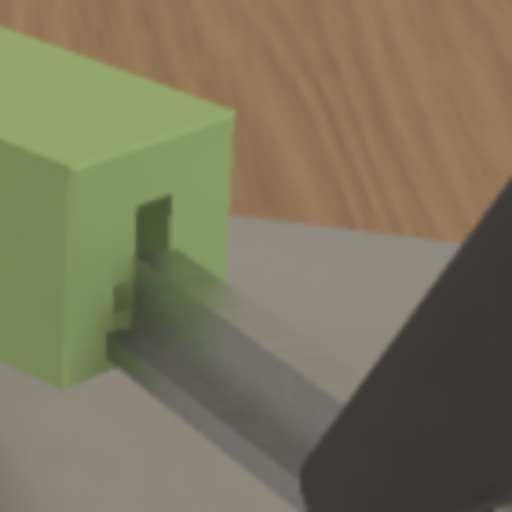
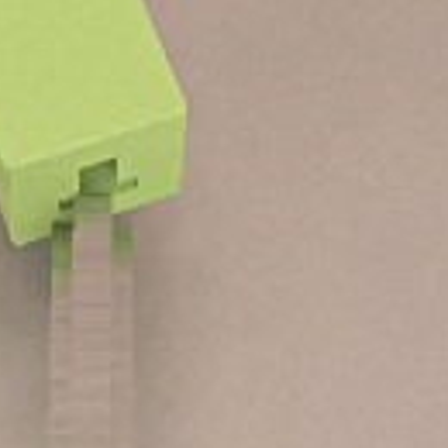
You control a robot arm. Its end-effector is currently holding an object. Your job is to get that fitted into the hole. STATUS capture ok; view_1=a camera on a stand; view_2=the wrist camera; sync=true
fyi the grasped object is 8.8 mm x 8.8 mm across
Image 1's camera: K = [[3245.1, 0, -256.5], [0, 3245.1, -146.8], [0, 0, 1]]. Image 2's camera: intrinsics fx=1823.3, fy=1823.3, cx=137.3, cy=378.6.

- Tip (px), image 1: (153, 300)
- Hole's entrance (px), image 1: (152, 250)
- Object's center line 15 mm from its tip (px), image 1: (240, 364)
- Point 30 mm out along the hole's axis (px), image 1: (441, 369)
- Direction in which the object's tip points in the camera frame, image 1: [-0.34, -0.21, 0.92]
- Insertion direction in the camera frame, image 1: [-0.64, -0.21, 0.73]
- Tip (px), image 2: (92, 211)
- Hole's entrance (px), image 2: (98, 181)
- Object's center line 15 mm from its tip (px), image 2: (91, 338)
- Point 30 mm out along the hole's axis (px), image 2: (198, 433)
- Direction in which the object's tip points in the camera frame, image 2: [0.00, -0.92, 0.39]
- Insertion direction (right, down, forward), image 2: [-0.35, -0.88, 0.31]
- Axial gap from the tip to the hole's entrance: 1 mm
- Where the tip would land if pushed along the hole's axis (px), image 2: (87, 200)
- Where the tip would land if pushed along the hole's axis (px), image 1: (140, 295)

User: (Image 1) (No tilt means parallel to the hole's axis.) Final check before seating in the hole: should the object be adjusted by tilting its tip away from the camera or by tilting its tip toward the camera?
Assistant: It should be adjusted by tilting its tip 19° toward the camera.

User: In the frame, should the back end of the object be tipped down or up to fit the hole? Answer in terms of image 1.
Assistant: up

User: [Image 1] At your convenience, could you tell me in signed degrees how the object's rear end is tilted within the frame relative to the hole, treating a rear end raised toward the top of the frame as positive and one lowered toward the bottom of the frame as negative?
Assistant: -7°

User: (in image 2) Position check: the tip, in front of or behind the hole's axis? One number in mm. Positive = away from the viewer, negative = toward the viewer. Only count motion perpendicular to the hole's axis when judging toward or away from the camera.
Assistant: 3

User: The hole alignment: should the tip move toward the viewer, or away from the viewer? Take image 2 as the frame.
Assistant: Toward
